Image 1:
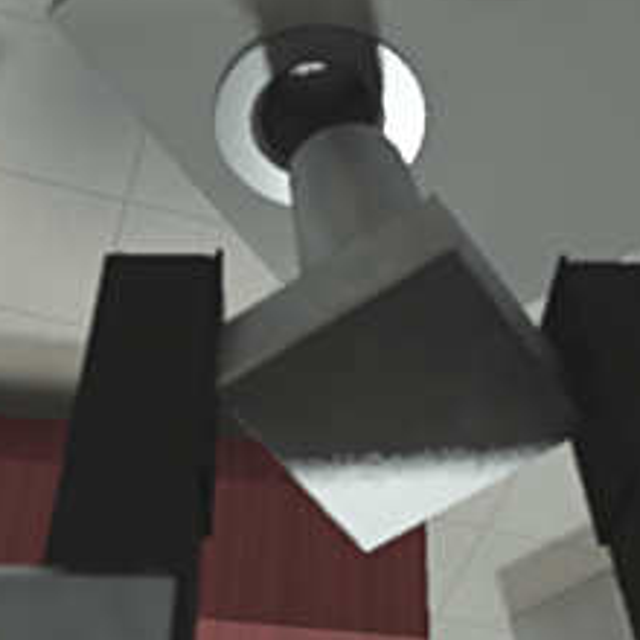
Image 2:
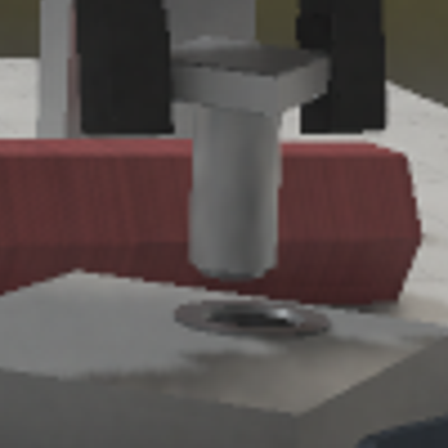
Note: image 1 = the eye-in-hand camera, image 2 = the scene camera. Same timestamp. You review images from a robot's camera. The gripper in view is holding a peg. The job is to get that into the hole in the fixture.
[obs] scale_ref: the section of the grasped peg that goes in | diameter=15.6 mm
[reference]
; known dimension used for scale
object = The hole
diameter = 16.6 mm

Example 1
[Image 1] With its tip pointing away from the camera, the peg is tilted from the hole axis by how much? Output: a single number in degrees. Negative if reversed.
3

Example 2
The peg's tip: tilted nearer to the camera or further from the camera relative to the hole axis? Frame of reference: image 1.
further

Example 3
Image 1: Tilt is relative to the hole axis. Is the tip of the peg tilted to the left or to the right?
The tip is tilted to the left.

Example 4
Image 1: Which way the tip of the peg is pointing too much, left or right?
It points too much to the left.

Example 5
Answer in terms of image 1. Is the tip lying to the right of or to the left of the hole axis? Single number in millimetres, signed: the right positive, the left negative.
3

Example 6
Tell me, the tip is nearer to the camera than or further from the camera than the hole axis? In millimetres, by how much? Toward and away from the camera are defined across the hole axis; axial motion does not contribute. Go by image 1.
further, 3 mm

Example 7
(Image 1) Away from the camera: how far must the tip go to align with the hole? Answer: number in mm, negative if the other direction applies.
-3

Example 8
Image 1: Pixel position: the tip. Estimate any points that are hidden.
[346, 169]

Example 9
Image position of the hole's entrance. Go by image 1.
[318, 121]

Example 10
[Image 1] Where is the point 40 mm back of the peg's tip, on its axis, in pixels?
[406, 406]

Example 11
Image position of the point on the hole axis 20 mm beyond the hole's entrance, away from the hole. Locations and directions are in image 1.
[325, 210]

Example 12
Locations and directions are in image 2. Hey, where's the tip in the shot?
[232, 271]

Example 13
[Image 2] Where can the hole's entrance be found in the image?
[252, 316]

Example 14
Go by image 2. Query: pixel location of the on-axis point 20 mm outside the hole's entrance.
[258, 209]

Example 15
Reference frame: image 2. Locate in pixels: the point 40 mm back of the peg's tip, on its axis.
[239, 56]

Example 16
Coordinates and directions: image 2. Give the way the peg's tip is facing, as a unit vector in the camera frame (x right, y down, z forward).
[-0.09, 0.95, 0.30]

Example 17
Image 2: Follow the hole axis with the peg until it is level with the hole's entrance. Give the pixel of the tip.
[230, 314]

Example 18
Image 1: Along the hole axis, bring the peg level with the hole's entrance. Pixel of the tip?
[342, 136]

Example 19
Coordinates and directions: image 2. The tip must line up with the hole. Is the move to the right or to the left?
right

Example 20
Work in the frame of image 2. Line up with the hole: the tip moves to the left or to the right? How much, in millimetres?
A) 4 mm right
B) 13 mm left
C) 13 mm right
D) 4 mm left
A
